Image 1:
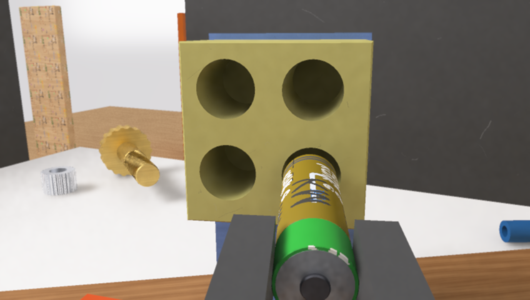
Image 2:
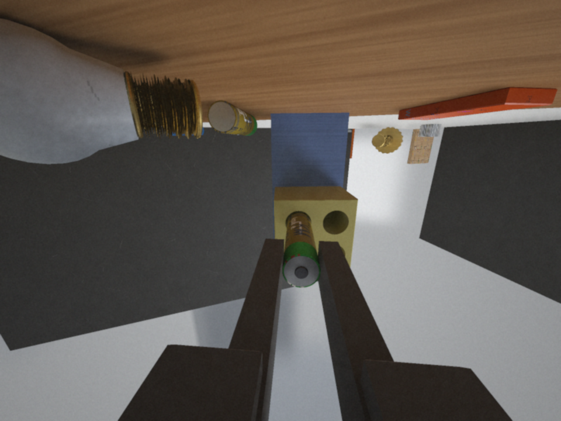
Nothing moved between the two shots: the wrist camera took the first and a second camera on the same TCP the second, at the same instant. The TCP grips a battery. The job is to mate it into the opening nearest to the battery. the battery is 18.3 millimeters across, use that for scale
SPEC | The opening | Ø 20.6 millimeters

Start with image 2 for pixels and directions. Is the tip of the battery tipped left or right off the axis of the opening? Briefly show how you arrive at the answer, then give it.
Tip at (299, 224)
50 mm back along its center line: (300, 256)
If it were straight, that would be at (307, 259)
The difference has a component of 6.0 px left
At about 1.84 px/mm, that's 6.0 / 1.84 = 3.3 mm
Its tail end leans asin(3.3 / 50) = 4° that way, so its tip points right
=> right
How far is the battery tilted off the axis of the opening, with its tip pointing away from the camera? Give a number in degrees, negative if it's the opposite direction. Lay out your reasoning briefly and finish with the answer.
If it were straight, the battery would be seen about 23° from end-on
It's seen about 20° from end-on
Its tail end leans 23 - 20 = 3° closer to the camera, so its tip points farther from the camera
=> 3
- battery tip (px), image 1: (309, 179)
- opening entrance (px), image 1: (311, 176)
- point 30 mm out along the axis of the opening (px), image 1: (305, 207)
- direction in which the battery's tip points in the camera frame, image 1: [0.07, -0.28, 0.96]
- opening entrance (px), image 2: (298, 223)
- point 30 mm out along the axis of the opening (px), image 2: (302, 240)
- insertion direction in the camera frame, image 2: [-0.01, -0.32, 0.95]
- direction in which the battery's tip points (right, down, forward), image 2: [0.07, -0.28, 0.96]
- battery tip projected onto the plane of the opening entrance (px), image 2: (298, 222)
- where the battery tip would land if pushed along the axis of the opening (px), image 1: (310, 177)
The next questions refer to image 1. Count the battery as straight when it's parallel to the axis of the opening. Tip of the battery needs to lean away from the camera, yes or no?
Yes
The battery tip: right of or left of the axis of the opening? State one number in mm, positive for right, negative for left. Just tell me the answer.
-0.2
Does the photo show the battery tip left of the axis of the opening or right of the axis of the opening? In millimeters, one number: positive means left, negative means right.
0.2
